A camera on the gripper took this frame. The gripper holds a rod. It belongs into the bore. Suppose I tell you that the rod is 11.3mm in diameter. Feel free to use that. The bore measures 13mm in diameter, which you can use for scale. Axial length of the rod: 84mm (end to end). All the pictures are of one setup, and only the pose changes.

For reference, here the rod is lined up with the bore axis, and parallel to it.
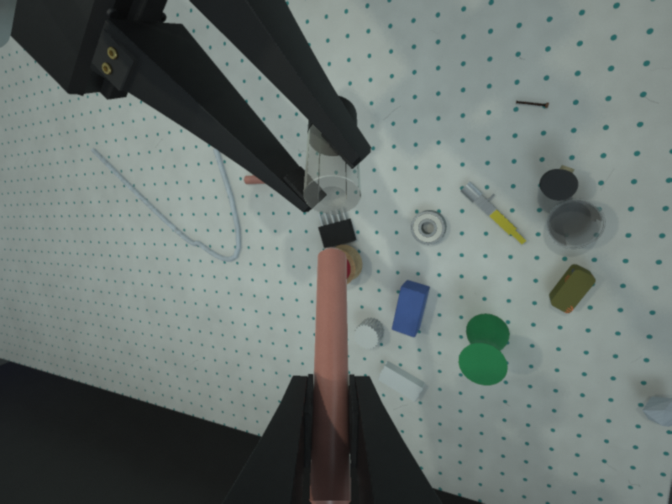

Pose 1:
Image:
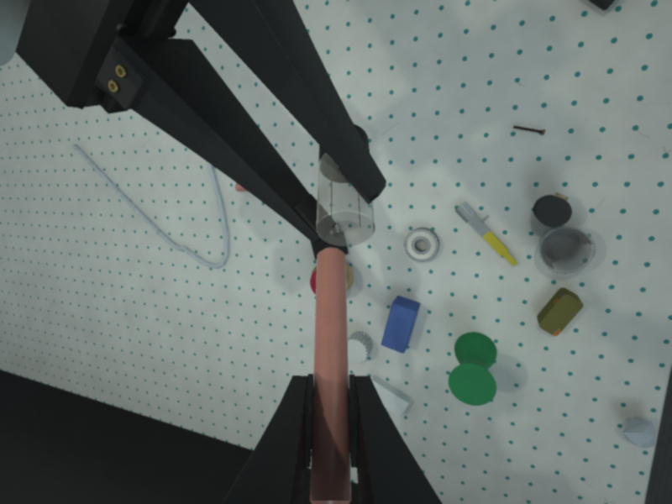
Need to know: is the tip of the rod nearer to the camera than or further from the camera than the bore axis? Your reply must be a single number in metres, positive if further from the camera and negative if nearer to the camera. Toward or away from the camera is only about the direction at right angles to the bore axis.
-0.0052
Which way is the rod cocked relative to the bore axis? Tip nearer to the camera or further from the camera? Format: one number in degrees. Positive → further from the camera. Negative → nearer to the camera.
0
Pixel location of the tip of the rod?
[331, 252]
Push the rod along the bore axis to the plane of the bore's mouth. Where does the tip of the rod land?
[331, 222]
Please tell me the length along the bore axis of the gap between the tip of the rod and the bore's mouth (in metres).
0.0151 m
